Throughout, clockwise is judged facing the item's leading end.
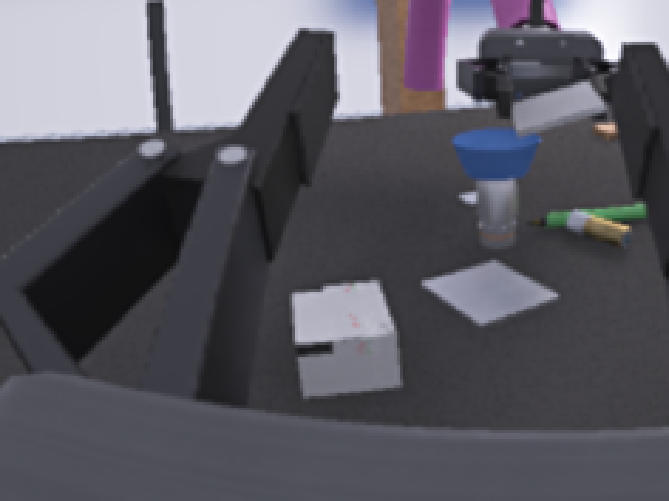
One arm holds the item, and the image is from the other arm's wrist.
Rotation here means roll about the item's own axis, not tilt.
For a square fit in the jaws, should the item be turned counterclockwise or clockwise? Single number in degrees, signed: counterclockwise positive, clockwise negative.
-18.0
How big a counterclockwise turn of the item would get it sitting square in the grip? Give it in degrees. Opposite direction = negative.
-18.0
